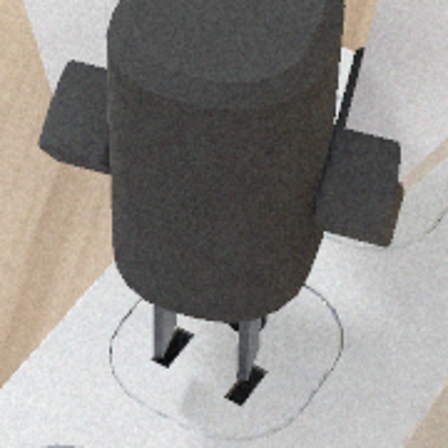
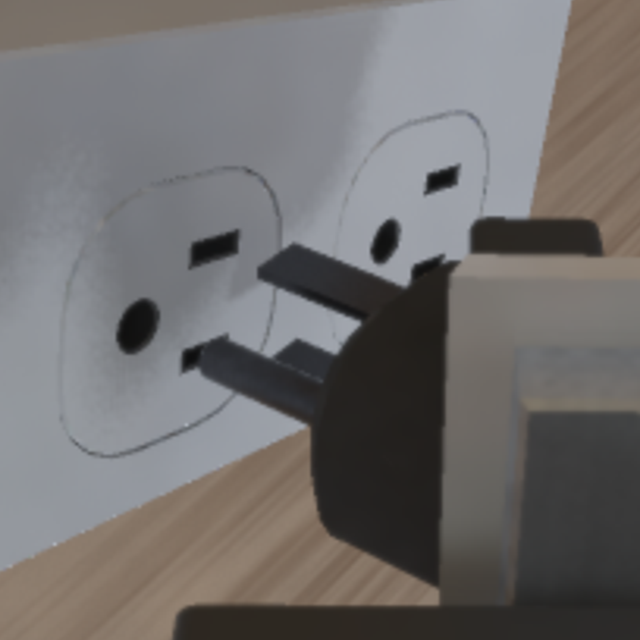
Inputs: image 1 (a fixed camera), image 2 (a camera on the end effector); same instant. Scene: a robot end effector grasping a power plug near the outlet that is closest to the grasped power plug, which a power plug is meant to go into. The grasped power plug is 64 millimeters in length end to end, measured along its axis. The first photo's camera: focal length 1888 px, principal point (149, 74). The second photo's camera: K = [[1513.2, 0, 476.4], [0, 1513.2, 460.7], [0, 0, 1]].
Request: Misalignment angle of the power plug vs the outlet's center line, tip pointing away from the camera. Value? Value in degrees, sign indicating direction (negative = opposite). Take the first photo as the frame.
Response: +2
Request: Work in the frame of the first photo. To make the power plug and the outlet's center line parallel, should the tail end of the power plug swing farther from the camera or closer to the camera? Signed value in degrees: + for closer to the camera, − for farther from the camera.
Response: -2
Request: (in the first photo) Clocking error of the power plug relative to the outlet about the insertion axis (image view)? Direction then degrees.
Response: CCW 13 deg
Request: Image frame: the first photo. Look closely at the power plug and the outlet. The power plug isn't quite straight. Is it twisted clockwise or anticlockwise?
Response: anticlockwise
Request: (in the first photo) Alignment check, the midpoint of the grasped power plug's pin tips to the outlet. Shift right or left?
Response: Right
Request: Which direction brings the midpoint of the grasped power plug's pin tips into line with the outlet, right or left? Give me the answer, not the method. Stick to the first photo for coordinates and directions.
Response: Right
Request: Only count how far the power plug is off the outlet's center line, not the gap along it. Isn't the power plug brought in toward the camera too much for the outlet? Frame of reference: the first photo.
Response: Yes
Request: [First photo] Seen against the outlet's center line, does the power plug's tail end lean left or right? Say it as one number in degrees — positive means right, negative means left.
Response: -1
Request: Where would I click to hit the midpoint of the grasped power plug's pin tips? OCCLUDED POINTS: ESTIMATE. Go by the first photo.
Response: (217, 326)
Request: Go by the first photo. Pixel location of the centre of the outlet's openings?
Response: (226, 343)
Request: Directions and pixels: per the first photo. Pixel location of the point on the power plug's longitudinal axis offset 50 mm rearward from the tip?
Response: (224, 84)
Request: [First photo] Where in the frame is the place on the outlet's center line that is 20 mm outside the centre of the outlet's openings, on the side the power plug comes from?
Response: (233, 253)
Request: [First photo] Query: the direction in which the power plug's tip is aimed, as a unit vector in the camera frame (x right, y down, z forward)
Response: [0.01, 0.71, 0.70]
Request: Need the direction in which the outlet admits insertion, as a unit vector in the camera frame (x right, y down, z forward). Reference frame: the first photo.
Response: [-0.02, 0.74, 0.67]
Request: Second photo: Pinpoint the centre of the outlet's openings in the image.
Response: (177, 313)
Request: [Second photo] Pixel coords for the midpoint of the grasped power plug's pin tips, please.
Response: (245, 329)
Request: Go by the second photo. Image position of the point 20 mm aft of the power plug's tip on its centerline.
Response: (398, 396)
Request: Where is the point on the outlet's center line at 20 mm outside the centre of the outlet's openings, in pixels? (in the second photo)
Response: (321, 381)
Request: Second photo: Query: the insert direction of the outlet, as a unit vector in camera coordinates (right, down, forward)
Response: [-0.82, -0.39, 0.42]
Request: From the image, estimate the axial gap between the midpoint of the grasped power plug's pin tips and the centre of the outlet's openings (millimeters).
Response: 7.0 mm
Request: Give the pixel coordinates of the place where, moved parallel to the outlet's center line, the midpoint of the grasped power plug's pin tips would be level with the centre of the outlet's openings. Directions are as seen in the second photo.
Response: (197, 307)
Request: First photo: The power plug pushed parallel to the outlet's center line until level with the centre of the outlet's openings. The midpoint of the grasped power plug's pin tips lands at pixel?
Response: (215, 356)
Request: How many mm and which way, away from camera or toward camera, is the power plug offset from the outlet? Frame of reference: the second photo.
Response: 2.8 mm away from the camera.
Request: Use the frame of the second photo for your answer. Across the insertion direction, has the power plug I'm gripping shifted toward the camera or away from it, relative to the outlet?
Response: It has shifted away from the camera.
